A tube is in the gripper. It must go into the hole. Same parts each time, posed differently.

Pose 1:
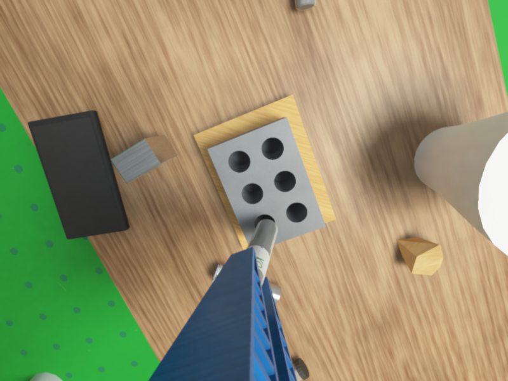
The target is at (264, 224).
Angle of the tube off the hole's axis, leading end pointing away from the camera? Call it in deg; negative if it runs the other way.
-2.6

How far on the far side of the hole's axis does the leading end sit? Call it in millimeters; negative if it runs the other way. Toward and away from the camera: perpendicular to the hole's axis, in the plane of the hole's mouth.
-0.5

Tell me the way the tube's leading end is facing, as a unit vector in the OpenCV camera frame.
[0.19, -0.29, 0.94]

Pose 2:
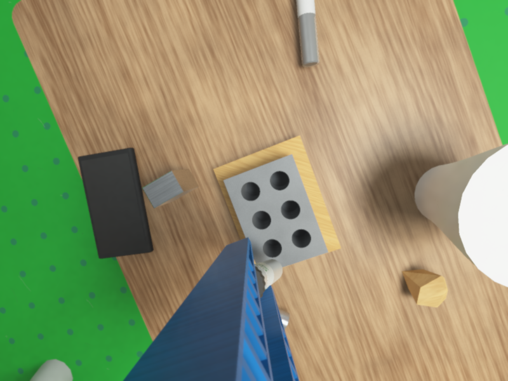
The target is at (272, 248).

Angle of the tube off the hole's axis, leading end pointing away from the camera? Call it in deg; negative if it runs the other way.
15.1

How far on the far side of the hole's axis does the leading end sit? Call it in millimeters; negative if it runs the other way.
6.0

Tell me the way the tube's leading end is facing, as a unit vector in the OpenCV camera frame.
[0.22, 0.17, 0.96]

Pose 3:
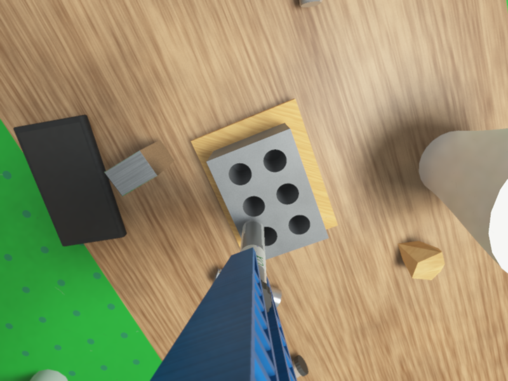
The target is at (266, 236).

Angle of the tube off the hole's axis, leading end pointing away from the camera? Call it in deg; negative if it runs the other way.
2.6

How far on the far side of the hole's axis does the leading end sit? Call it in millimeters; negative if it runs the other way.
-7.6

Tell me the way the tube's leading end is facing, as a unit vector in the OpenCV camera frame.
[0.01, -0.27, 0.96]
